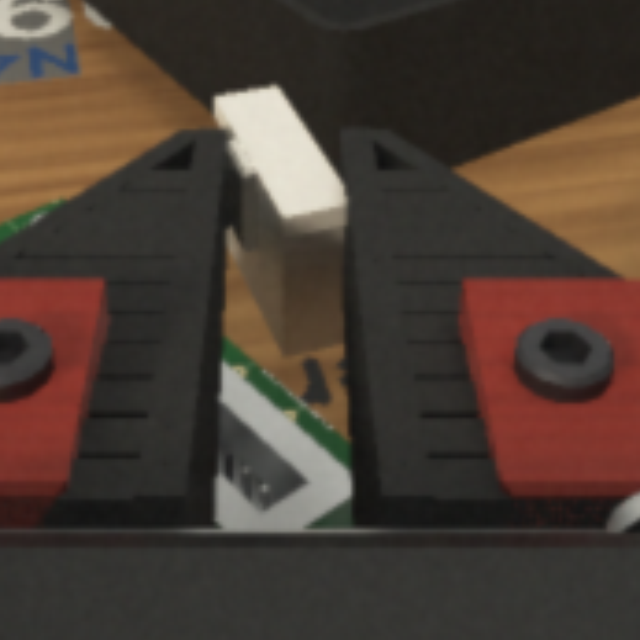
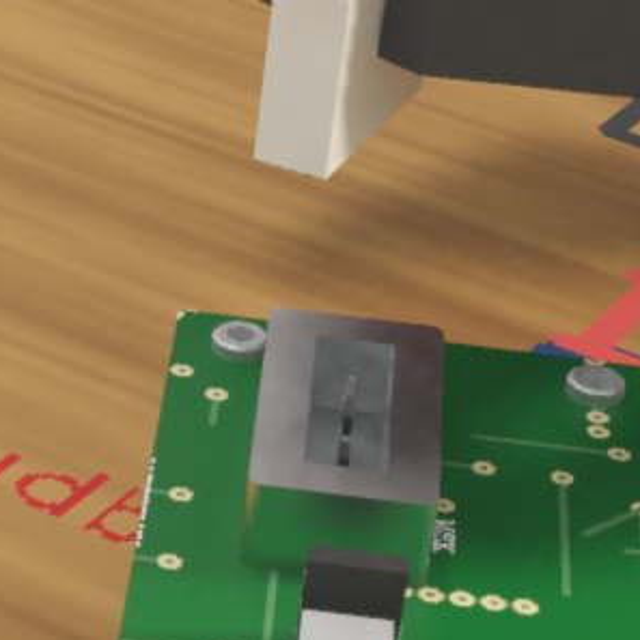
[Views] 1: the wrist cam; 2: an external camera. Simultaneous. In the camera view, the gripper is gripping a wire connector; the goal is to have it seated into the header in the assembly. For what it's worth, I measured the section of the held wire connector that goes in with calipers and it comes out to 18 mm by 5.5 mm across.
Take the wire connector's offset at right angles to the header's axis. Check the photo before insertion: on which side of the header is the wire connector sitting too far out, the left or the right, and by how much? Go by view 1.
The right, 5.4 mm
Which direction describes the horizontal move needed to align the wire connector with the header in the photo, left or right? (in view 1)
Left
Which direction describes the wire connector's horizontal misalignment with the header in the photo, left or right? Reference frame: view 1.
Right
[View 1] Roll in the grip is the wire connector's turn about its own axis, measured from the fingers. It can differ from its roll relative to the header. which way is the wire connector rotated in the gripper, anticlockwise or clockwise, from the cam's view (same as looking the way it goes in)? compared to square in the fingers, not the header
anticlockwise
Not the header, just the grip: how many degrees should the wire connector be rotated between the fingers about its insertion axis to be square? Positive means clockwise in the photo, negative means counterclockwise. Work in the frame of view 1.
19°
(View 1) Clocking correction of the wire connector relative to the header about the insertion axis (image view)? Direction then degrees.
CCW 21 deg
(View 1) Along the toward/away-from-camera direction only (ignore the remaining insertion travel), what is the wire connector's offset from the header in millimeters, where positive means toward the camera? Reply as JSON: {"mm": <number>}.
{"mm": 1.1}
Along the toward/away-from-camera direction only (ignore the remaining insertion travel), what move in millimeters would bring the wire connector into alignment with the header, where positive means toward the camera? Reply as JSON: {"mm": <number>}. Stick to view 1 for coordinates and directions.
{"mm": -1.1}
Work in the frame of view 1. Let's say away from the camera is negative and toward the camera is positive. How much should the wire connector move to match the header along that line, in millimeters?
-1.1 mm
